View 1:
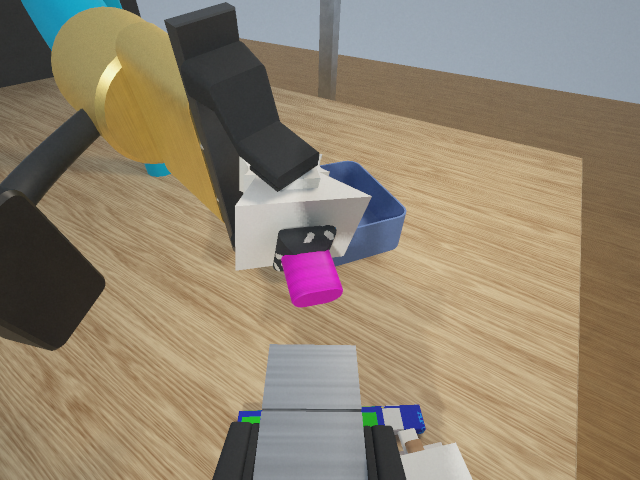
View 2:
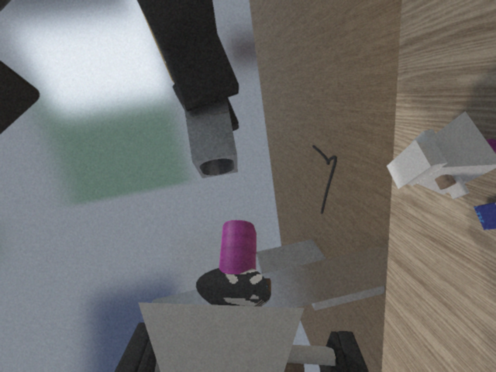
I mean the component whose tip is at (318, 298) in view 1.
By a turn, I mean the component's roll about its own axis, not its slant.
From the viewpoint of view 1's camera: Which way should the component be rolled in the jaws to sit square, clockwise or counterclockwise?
Counterclockwise

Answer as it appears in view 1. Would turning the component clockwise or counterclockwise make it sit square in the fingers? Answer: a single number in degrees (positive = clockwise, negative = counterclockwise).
-8

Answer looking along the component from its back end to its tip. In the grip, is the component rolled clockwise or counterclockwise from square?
Counterclockwise

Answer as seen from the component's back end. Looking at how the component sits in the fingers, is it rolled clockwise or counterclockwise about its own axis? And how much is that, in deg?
Counterclockwise, 8°
